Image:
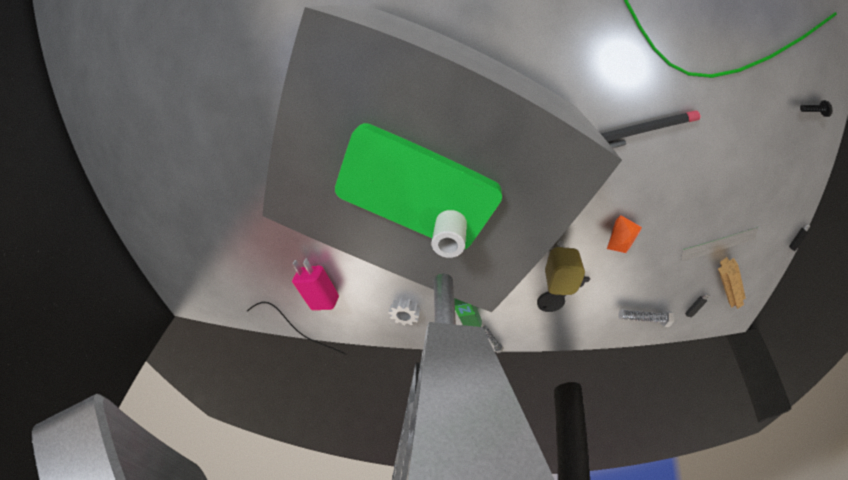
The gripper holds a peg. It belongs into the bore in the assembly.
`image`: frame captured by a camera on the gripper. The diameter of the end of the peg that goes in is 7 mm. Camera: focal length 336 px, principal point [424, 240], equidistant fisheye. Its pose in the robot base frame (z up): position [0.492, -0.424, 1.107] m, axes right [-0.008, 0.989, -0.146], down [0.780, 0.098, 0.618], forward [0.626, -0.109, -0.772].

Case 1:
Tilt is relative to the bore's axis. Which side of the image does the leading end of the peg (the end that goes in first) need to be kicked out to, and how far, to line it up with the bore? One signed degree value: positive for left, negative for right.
-8°
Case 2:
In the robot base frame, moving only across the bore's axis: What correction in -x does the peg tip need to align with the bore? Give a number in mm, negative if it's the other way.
-0.8
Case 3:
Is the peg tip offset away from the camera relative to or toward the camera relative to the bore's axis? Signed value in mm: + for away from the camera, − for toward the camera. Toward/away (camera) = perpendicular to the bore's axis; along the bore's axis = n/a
-0.8
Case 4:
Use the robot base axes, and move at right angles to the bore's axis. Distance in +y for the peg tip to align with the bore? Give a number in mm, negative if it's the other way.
-0.1
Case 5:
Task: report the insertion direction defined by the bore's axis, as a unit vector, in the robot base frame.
[0.00, 0.00, -1.00]
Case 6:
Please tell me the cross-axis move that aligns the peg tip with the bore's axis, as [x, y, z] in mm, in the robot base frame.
[0.8, -0.1, 0.0]
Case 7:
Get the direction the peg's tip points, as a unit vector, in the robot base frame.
[-0.02, -0.14, -0.99]
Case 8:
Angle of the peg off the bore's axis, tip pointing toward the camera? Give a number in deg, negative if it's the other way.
1
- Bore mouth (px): [448, 245]
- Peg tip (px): [443, 280]
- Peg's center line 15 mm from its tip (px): [444, 312]
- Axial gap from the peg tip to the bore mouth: 21.1 mm
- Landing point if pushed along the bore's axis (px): [448, 244]
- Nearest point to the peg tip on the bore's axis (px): [442, 281]
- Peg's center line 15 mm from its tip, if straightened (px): [438, 311]
